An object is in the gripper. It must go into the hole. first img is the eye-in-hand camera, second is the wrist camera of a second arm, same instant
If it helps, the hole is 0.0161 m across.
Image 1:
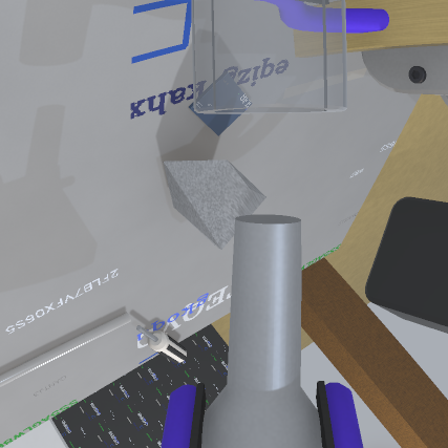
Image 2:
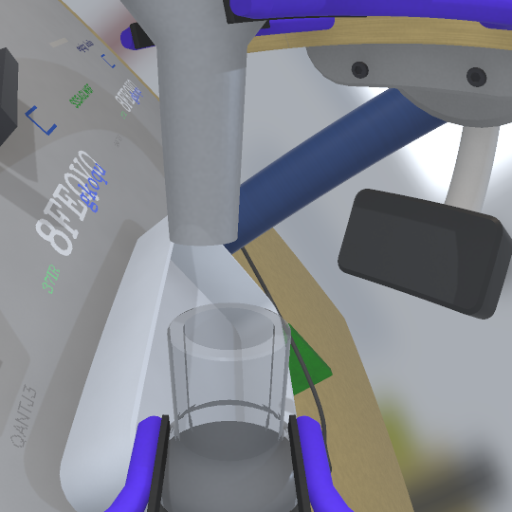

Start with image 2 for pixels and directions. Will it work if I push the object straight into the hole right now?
No. Tilt the object's back end 3° towards the camera, pivoting on its tip. Shift the object 4.0 mm right and 2.7 mm away from the camera. Then push it straight in.
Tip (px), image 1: [268, 218]
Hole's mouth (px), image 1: [270, 110]
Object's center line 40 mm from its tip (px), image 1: [262, 436]
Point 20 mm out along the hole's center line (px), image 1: [272, 245]
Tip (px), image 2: [203, 238]
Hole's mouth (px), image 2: [229, 326]
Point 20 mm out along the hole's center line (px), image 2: [229, 213]
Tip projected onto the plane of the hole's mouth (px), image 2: [205, 334]
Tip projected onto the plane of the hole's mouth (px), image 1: [266, 112]
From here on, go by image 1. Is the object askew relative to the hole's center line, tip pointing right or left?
Right
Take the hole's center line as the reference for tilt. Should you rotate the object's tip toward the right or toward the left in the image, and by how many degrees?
Toward the left, 2°
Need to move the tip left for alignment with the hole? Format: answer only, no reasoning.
No
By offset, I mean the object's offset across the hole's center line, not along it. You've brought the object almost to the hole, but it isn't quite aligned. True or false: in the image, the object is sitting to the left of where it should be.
True
